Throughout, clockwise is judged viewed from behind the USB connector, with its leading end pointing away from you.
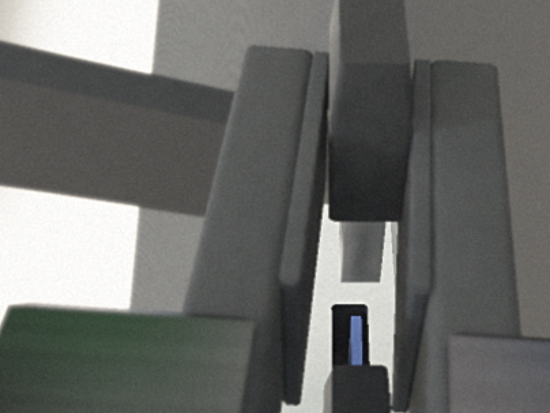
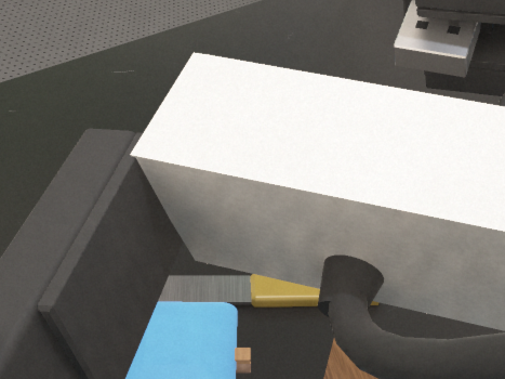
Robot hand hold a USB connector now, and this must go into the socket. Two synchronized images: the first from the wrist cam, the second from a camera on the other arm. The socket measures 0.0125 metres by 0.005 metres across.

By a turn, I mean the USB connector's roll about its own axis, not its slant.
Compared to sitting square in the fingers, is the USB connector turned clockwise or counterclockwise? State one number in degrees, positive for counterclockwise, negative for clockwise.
5
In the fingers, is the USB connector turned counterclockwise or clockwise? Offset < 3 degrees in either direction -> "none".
counterclockwise
